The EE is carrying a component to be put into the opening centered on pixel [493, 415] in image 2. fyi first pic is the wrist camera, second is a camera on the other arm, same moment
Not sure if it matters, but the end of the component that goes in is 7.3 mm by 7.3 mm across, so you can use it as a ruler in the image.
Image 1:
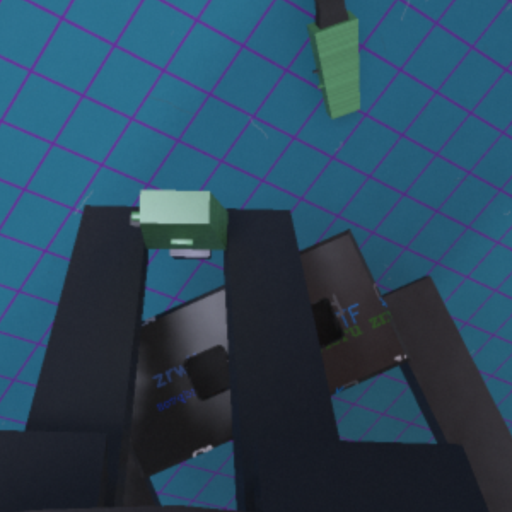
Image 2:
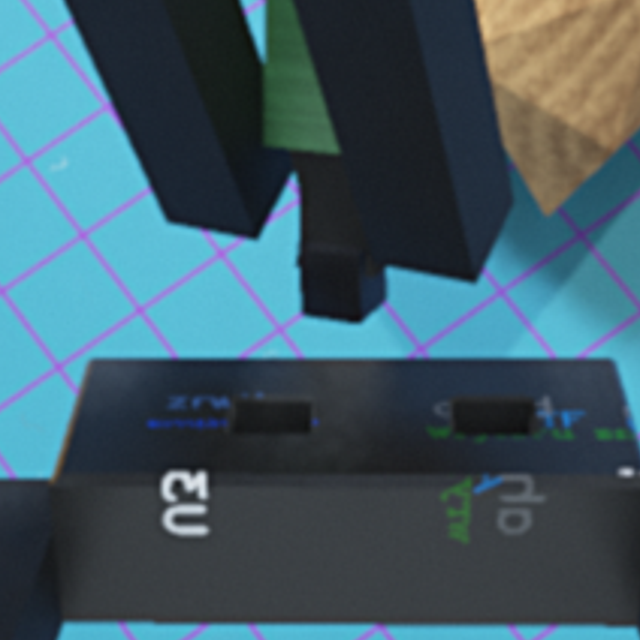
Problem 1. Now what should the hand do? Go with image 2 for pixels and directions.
Swing the component's tail end 3 degrees to the right, pivoting on its tip. Roll it 26 degrees anticlockwise, as seen from its tail end. Move the component 15.5 mm to the right and 23.5 mm nearer to the camera. Then guide it straight in.
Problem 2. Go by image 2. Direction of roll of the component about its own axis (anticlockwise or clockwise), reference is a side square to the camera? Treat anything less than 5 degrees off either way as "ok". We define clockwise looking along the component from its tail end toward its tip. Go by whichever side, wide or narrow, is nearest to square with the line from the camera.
clockwise
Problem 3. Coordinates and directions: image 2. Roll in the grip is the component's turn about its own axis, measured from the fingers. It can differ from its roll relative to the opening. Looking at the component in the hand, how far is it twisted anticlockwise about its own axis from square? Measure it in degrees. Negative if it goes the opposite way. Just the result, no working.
0
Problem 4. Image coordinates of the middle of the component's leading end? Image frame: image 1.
[192, 240]
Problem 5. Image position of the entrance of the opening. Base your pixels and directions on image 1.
[316, 325]
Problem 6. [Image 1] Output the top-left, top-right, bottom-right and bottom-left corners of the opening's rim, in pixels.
[288, 315], [326, 298], [344, 336], [306, 353]
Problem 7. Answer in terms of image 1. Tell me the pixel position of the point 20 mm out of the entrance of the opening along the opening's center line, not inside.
[330, 322]
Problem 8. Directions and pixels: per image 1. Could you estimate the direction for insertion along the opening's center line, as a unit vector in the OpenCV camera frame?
[0.05, 0.10, 0.99]
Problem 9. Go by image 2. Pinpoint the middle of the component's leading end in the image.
[344, 308]
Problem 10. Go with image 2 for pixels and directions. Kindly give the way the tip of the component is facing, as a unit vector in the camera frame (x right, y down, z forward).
[0.06, 0.83, 0.56]
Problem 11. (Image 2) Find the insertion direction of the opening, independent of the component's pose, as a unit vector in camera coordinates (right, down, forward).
[0.02, 0.83, 0.55]
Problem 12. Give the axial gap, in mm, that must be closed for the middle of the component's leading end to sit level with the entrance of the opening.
0.8 mm
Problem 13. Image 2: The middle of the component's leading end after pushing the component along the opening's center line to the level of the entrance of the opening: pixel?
[344, 315]
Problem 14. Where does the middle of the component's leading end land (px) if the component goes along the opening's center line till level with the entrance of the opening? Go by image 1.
[192, 240]
